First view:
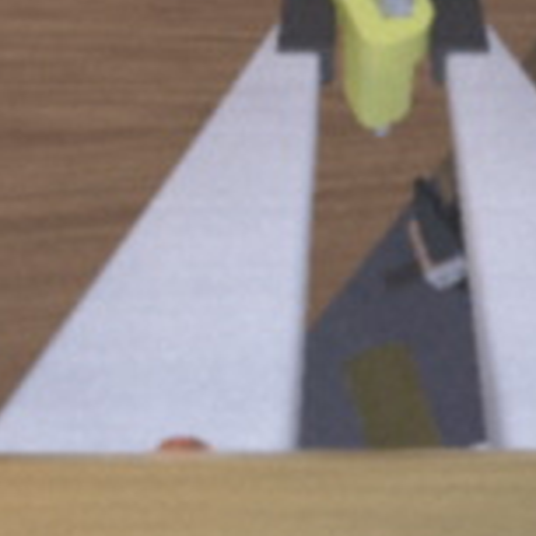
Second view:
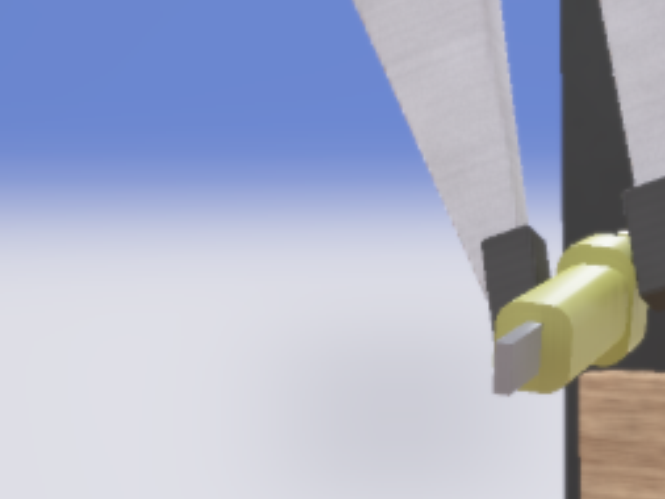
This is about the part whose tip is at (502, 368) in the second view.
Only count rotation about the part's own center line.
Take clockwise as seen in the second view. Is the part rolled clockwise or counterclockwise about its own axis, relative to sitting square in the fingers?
clockwise
